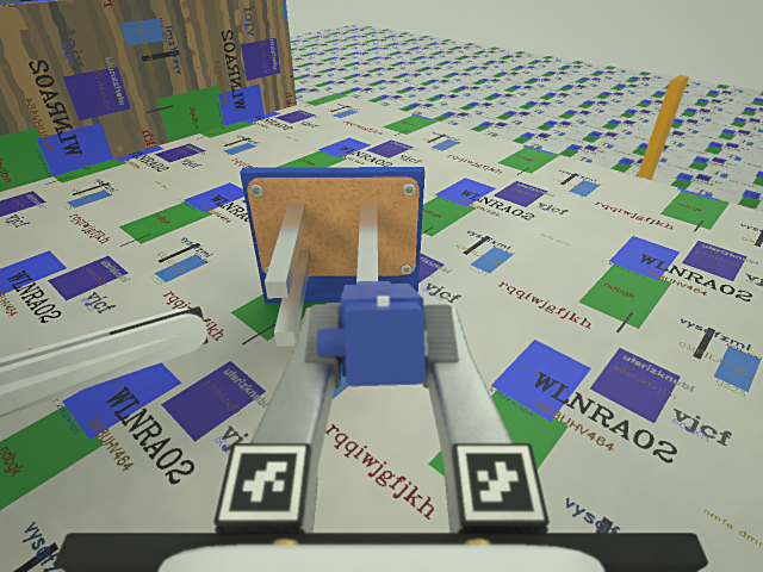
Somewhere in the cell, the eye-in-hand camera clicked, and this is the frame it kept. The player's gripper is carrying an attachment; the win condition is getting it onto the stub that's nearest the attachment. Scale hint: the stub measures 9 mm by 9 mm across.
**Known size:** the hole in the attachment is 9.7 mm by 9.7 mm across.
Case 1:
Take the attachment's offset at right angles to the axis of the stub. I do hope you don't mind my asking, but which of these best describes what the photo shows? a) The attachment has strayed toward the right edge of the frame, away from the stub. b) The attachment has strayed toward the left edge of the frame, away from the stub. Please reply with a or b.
a
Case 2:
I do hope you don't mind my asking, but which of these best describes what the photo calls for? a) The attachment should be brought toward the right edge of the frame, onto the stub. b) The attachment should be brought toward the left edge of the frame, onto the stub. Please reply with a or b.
b
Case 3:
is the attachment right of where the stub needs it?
yes
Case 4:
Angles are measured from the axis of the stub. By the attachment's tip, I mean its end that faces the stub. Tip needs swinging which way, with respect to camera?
Toward the camera.
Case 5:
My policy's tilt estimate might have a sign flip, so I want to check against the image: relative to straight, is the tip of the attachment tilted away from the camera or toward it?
The tip is tilted away from the camera.
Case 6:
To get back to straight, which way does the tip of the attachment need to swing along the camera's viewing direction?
Toward the camera
